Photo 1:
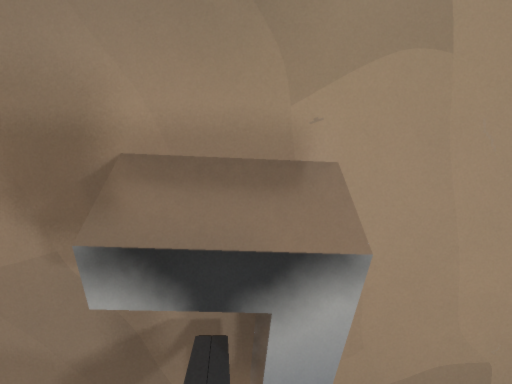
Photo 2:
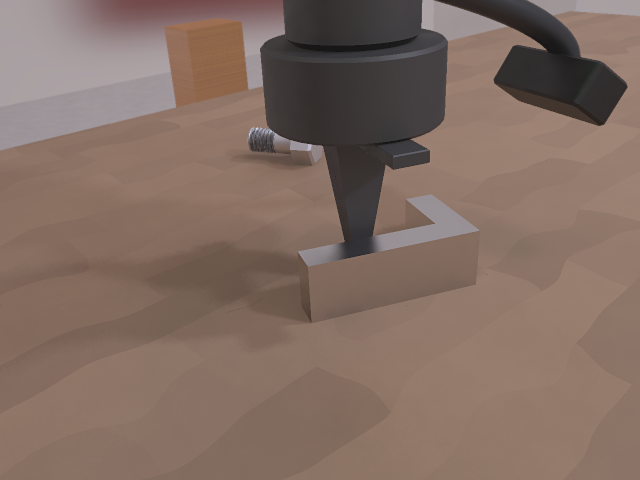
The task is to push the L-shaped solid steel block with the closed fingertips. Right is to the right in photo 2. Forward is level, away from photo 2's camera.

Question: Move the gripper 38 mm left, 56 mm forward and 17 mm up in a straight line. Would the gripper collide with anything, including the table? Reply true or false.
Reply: false
